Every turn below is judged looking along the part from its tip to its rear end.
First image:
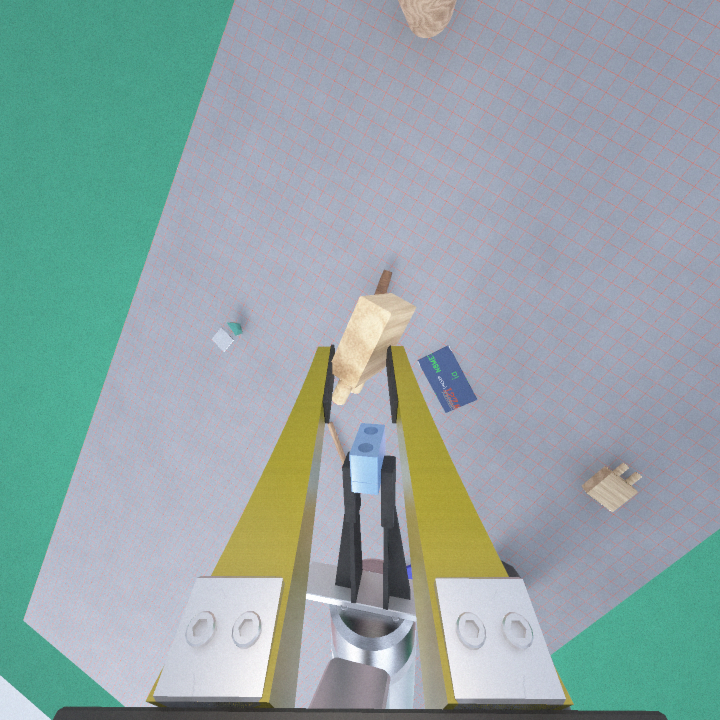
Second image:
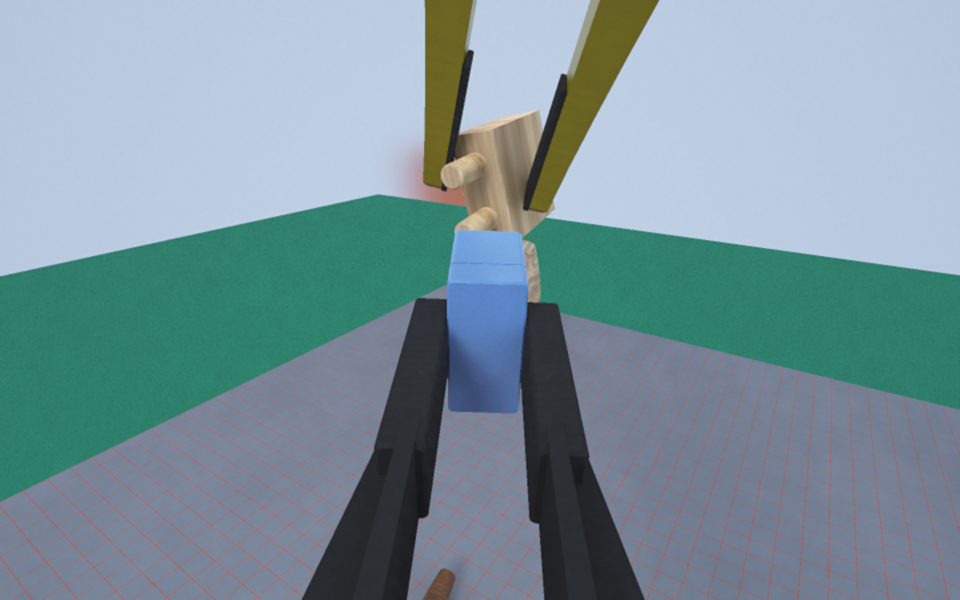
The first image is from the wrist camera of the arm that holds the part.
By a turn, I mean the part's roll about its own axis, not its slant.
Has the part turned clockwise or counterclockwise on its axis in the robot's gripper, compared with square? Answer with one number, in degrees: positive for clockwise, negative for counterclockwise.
-28
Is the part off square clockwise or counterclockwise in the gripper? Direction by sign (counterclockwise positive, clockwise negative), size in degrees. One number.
28
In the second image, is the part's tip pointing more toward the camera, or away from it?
toward
